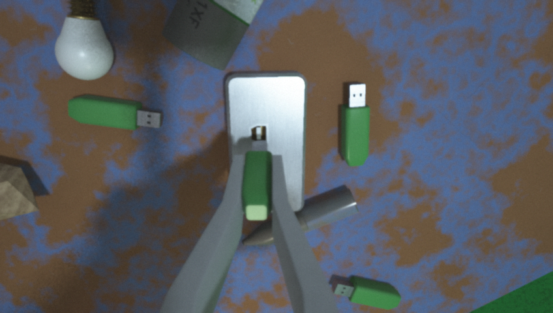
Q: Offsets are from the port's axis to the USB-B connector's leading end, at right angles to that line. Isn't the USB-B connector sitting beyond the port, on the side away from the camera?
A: Yes
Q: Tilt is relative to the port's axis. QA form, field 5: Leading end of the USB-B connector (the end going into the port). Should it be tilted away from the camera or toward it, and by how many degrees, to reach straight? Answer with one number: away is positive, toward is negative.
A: 17.7°
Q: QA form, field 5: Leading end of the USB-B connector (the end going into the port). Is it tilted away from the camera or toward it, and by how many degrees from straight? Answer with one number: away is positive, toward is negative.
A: -17.7°
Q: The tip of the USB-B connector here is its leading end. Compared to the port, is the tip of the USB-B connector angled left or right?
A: Right.
